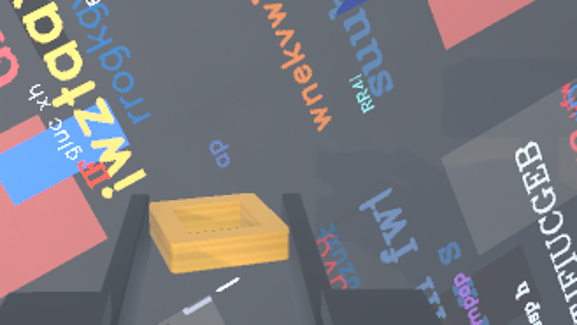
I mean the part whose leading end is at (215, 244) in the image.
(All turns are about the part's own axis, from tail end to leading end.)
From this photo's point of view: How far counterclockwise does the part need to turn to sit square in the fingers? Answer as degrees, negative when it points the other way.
-15.8
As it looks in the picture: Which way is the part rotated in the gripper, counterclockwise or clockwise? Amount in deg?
counterclockwise, 15.8°
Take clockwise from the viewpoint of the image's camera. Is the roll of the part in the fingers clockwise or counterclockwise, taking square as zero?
counterclockwise
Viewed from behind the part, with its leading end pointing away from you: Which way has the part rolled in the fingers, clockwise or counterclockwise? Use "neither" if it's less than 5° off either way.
counterclockwise
